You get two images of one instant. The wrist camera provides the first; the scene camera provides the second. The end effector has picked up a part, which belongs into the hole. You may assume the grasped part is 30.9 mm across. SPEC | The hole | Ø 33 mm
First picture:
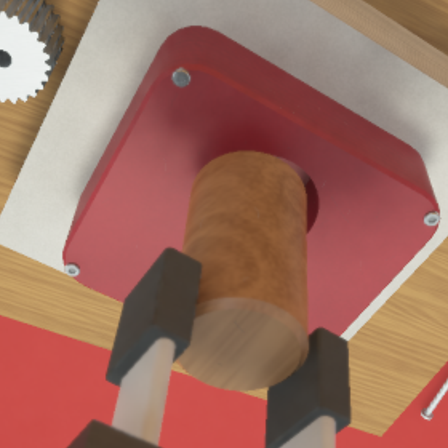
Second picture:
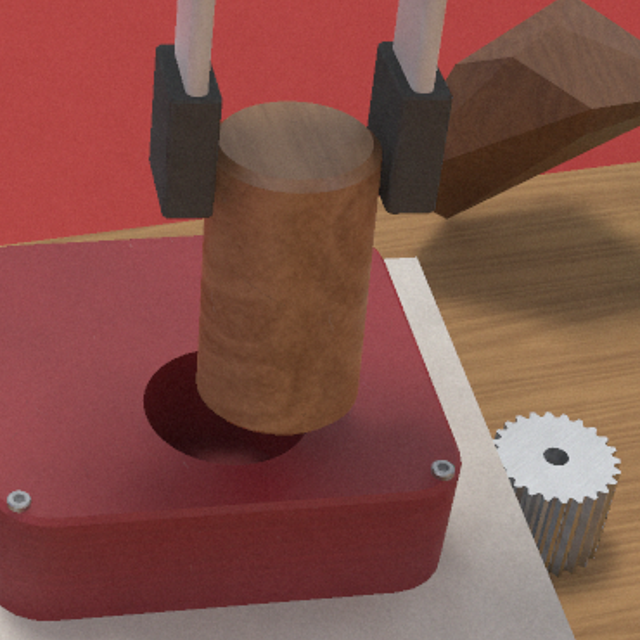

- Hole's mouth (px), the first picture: (261, 206)
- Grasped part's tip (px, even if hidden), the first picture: (248, 195)
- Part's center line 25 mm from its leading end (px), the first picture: (244, 258)
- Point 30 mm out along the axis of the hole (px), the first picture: (262, 270)
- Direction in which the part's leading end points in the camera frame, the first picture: [0.05, -0.73, 0.68]
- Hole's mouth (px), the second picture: (227, 405)
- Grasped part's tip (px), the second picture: (276, 390)
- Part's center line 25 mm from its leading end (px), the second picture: (284, 282)
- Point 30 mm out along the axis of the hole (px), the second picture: (241, 288)
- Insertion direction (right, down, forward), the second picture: [-0.06, 0.76, 0.65]
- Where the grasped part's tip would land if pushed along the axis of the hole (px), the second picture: (271, 423)
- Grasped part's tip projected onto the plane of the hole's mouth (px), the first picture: (248, 179)

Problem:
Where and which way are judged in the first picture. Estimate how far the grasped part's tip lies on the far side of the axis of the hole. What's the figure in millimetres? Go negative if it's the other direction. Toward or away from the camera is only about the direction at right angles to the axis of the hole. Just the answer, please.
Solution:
-9.0

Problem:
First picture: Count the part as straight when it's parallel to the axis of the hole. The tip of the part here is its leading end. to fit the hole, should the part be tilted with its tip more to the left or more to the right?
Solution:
left

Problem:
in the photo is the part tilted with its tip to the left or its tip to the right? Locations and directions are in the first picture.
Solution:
right

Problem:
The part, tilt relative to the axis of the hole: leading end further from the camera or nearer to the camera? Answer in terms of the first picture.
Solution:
Nearer

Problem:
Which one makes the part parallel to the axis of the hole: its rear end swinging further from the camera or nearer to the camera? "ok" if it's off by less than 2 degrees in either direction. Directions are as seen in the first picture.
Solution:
Nearer

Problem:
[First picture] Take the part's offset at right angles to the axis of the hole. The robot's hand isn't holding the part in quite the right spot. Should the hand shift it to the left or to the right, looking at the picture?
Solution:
It should shift it to the right.

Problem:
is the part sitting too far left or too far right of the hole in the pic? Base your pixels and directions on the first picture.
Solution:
too far left
